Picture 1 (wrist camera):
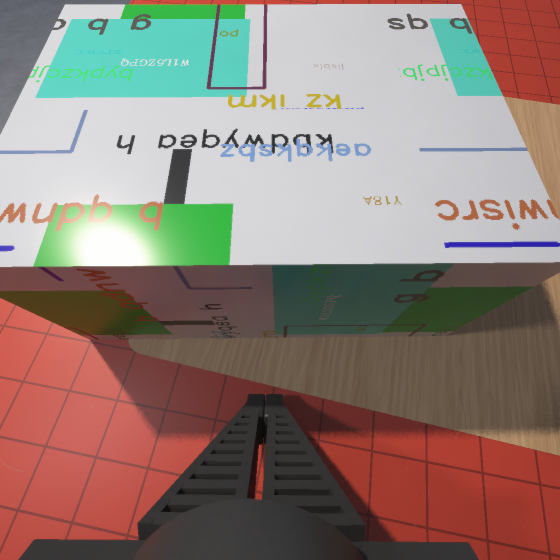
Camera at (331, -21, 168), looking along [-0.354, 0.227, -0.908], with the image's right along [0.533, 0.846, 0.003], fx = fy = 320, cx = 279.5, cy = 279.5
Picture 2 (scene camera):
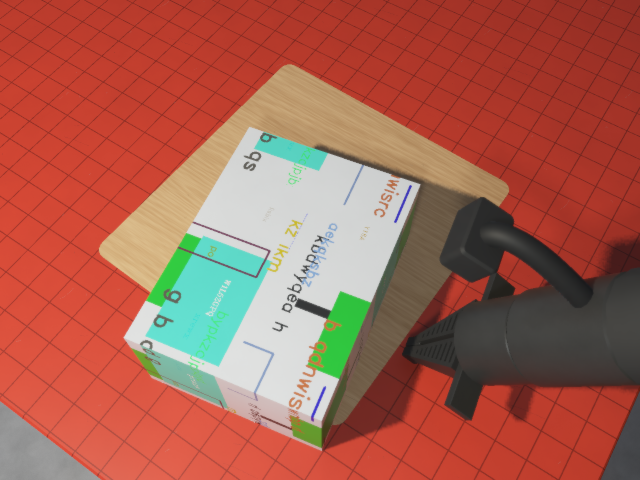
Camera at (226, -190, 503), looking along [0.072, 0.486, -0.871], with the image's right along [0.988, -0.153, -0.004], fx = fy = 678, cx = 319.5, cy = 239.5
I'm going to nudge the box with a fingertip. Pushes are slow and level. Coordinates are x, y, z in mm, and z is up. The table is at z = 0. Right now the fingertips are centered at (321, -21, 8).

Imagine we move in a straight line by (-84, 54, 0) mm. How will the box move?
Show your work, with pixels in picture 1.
The push goes from (265, 407) to (269, 227).
In picture 1, it goes mostly up.
The center of mass is at (266, 180). Projected to the push's height, it's at (268, 219).
The push's line passes through the center of mass.
Pushing up, through the center of mass, slides it with almost no turn.
Answer: It slides along with almost no turn.

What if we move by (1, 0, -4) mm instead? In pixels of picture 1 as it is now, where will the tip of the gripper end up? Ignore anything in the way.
(267, 409)

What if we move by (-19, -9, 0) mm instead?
(229, 381)

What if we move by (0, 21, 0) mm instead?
(302, 382)

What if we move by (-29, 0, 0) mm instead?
(235, 354)
